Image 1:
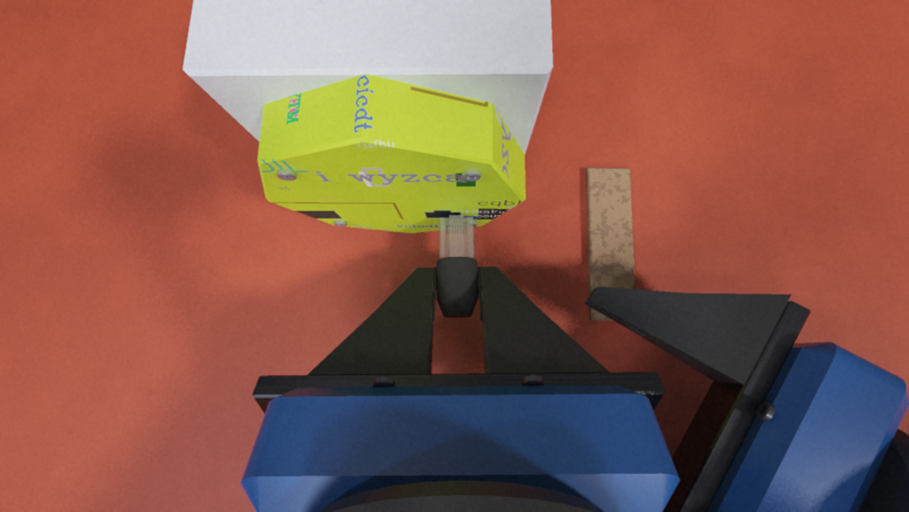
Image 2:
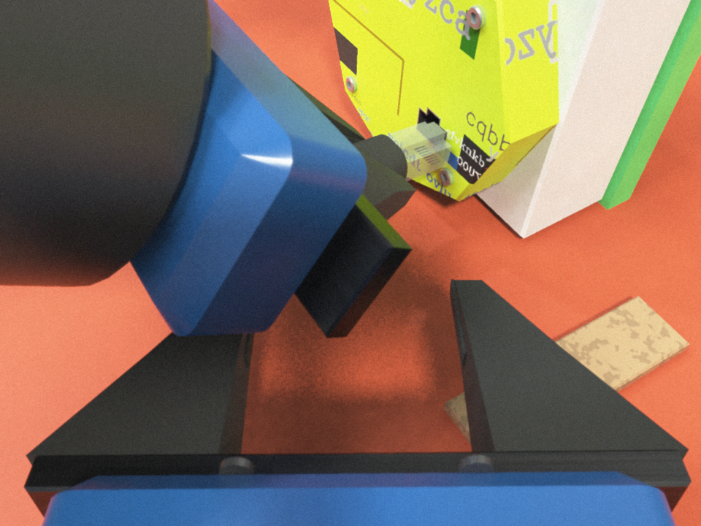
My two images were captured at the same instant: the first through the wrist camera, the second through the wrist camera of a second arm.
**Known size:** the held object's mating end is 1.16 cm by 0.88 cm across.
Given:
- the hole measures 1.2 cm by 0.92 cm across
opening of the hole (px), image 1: (443, 215)
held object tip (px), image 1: (456, 220)
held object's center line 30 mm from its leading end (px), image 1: (457, 304)
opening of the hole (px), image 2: (431, 130)
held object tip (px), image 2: (436, 143)
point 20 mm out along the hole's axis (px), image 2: (370, 155)
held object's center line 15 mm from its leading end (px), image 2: (391, 159)
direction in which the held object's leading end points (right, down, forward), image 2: [0.83, -0.36, 0.43]
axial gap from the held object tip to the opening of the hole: 0.2 cm
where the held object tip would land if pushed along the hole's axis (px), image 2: (441, 141)
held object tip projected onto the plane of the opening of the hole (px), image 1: (456, 215)
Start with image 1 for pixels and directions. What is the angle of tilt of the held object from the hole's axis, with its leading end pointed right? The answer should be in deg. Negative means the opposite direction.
-1
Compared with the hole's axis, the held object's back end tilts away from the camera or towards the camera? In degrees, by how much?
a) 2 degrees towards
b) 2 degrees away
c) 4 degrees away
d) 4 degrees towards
d
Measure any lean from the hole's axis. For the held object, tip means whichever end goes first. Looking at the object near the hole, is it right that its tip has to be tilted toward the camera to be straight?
Yes
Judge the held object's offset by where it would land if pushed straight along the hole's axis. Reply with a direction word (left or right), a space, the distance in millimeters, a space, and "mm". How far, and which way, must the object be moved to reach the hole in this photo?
left 5 mm
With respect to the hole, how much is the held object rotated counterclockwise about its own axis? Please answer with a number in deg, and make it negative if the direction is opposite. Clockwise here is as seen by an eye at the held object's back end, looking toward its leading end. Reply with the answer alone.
-1
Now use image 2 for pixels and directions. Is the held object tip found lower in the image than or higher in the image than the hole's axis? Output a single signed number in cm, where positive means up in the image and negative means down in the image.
-0.4
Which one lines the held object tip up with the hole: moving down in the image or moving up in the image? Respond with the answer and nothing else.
up
